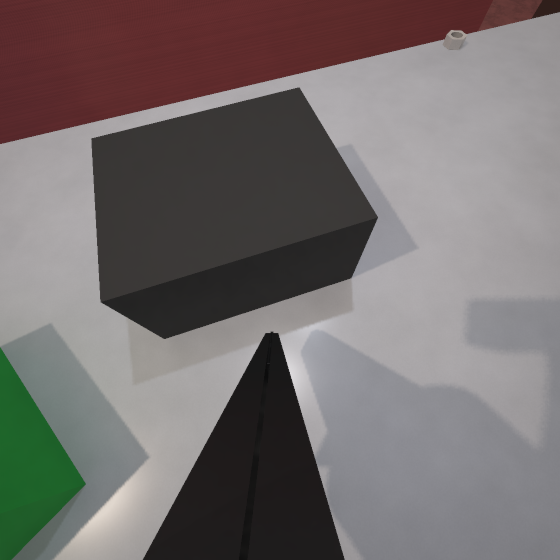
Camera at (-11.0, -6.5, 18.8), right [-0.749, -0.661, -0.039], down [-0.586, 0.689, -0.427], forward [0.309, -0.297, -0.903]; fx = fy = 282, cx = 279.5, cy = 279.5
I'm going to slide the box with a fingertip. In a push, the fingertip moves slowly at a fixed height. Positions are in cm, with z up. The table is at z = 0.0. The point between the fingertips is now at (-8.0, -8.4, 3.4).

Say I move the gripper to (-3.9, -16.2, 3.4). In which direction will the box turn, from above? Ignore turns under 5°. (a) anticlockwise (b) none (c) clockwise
a

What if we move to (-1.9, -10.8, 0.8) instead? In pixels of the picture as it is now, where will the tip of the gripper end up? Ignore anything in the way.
(234, 271)

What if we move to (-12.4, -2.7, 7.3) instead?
(246, 546)

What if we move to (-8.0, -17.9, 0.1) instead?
(360, 257)

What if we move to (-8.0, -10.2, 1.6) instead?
(293, 328)

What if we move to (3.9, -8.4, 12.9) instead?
(18, 76)

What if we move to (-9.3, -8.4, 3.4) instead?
(290, 359)

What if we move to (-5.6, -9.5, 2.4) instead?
(257, 308)

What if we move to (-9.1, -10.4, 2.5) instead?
(311, 333)
